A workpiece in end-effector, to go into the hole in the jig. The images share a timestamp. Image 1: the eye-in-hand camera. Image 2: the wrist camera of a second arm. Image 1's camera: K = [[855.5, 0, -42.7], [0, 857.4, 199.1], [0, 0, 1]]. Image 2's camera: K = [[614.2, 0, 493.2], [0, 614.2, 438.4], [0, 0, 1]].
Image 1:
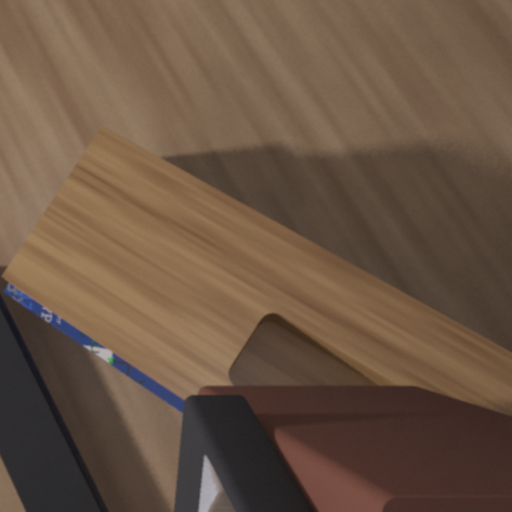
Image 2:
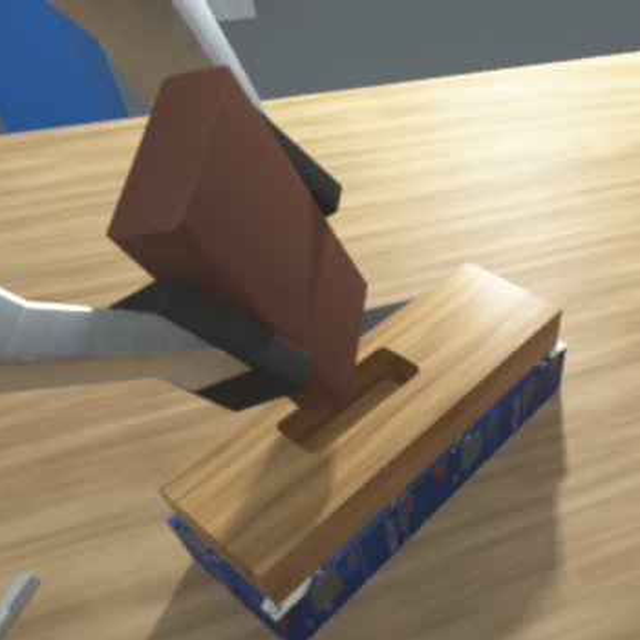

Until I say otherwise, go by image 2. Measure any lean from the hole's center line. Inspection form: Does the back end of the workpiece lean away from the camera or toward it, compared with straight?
The back end leans 11° toward the camera.

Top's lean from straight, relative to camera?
11° toward the camera.

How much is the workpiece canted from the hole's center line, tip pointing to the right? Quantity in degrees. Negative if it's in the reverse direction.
18

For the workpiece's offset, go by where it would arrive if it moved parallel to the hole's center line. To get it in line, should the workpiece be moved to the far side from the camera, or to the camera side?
To the camera side, 9.2 mm.

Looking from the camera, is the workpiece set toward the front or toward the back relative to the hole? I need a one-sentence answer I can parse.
It is set toward the back.

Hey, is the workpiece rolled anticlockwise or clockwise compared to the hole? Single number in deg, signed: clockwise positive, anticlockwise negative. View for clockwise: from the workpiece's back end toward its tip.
-34

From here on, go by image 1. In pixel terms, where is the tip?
[310, 427]

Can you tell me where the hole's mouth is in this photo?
[346, 405]

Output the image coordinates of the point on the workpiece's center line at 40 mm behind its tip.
[433, 492]

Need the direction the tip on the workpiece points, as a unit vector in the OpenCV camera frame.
[0.00, 0.05, 1.00]

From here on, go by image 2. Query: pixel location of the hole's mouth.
[351, 396]

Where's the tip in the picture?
[334, 343]

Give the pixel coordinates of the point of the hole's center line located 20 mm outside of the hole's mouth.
[339, 344]

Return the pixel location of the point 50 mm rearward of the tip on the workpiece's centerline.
[228, 215]

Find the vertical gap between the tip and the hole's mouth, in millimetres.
12.7 mm

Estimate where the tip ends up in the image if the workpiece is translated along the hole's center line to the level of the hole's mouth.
[341, 375]

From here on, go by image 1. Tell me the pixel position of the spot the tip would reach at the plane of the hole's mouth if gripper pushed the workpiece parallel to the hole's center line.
[303, 428]
